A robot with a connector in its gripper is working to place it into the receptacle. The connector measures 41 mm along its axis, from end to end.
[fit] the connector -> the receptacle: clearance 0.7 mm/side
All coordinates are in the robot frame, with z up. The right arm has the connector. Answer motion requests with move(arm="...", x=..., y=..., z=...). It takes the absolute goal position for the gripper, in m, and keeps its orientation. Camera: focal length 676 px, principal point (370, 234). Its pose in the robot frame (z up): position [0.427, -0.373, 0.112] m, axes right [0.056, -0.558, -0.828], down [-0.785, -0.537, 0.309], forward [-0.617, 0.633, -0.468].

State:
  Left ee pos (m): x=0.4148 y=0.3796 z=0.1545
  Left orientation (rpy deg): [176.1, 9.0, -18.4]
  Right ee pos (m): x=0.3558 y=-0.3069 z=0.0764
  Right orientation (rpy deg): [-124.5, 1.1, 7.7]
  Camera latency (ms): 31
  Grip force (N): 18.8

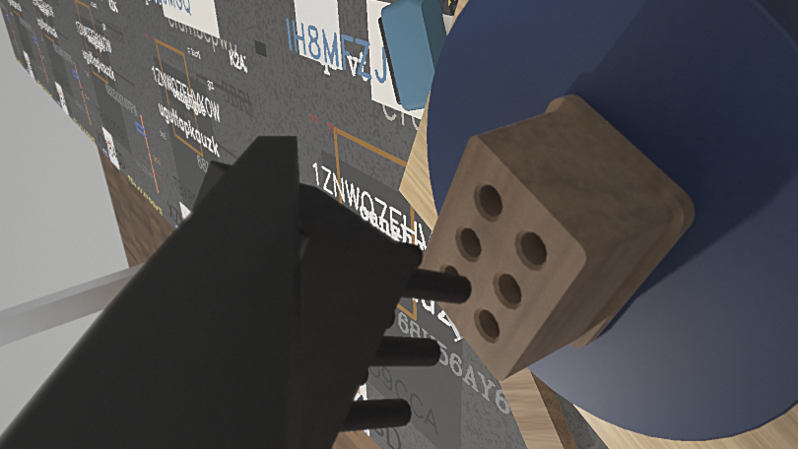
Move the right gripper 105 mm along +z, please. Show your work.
Now at x=0.3558 y=-0.3069 z=0.0764
Move by x=0.0000 y=0.0000 z=0.1050
x: 0.3558 + 0.0000 = 0.3558
y: -0.3069 + 0.0000 = -0.3069
z: 0.0764 + 0.1050 = 0.1814
So: move(arm="right", x=0.3558, y=-0.3069, z=0.1814)
